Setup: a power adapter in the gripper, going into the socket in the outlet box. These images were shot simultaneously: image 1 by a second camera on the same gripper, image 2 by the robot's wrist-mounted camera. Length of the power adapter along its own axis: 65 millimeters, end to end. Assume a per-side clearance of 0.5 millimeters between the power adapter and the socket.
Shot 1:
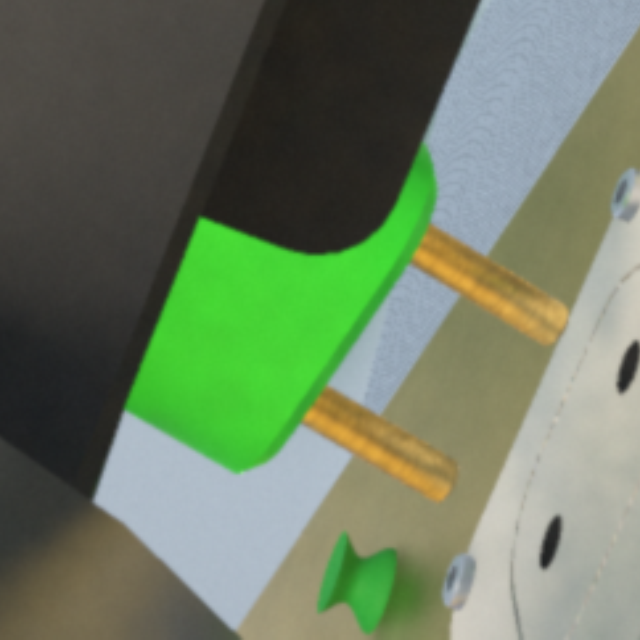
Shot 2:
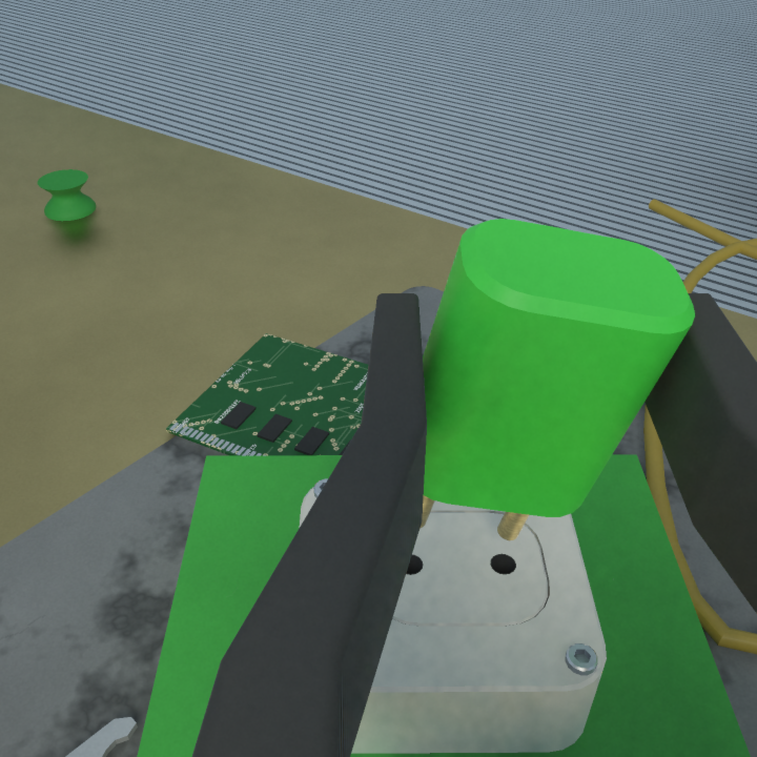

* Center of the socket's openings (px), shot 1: [589, 455]
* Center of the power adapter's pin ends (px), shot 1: [503, 406]
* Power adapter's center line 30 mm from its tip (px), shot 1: [241, 249]
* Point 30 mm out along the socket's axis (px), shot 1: [297, 339]
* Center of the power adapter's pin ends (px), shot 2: [461, 527]
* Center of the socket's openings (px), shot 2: [456, 564]
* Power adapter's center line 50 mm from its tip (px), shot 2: [546, 340]
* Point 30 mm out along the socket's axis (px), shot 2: [467, 458]
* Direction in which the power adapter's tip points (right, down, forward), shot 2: [-0.20, 0.71, 0.67]
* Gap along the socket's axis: 8.8 mm
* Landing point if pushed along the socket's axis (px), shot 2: [458, 555]
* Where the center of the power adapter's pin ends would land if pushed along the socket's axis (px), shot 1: [587, 439]

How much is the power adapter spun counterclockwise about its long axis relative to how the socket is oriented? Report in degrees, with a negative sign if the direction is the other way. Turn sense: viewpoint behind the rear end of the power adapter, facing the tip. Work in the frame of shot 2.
0

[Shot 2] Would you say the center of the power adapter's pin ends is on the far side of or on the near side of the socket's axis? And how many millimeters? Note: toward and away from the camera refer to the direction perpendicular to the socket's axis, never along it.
Far side, 2.3 mm

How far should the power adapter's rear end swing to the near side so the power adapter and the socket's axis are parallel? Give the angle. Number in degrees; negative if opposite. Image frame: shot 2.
-3

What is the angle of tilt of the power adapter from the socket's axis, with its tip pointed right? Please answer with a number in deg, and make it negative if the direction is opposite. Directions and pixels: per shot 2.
-12

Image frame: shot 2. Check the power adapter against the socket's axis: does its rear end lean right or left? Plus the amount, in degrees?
Right, 12 degrees

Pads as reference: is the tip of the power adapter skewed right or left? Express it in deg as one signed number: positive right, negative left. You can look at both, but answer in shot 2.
-11
